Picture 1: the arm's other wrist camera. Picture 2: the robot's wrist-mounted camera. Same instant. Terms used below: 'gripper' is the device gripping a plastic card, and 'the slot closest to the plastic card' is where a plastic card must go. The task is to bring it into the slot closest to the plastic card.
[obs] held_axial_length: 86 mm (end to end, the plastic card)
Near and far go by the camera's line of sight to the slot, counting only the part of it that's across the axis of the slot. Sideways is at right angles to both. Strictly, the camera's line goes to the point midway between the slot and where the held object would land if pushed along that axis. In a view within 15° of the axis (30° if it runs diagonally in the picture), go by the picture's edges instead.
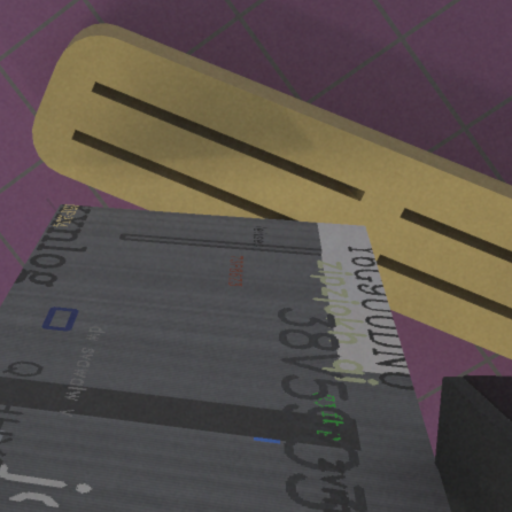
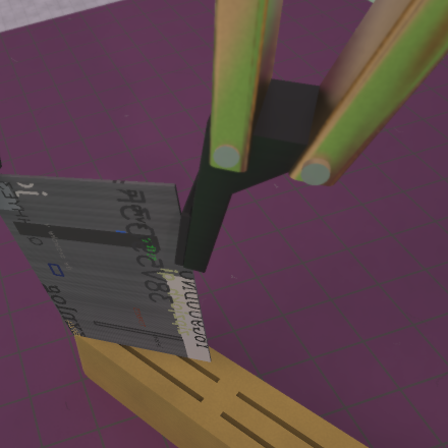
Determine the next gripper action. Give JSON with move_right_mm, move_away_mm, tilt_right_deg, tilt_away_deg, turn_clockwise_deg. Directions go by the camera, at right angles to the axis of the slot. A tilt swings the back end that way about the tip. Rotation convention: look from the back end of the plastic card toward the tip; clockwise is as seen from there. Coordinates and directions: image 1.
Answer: {"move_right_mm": 1.5, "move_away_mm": -1.9, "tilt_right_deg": 9, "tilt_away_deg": -3, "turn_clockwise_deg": 21}
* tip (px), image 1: [206, 216]
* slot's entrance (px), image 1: [205, 188]
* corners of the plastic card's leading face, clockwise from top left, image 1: [67, 204], [356, 224], [356, 229], [67, 208]
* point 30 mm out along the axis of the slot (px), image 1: [221, 233]
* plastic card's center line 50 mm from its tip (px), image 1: [186, 352]
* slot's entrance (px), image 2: [142, 358]
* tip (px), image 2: [137, 346]
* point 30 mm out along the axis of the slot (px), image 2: [139, 314]
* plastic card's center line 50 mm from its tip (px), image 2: [103, 266]
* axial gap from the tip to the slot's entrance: 1.19 cm
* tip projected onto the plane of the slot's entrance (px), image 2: [139, 363]
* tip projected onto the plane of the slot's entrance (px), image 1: [201, 199]
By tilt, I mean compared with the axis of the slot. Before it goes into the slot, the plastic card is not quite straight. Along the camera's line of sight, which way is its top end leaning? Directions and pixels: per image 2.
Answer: Toward the camera
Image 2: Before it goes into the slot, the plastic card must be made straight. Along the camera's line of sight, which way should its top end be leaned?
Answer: Away from the camera
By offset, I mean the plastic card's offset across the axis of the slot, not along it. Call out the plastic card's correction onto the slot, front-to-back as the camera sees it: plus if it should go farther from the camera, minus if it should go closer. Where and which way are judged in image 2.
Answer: +1.9 mm
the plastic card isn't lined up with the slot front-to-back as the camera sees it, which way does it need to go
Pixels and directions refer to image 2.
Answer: back, away from the camera
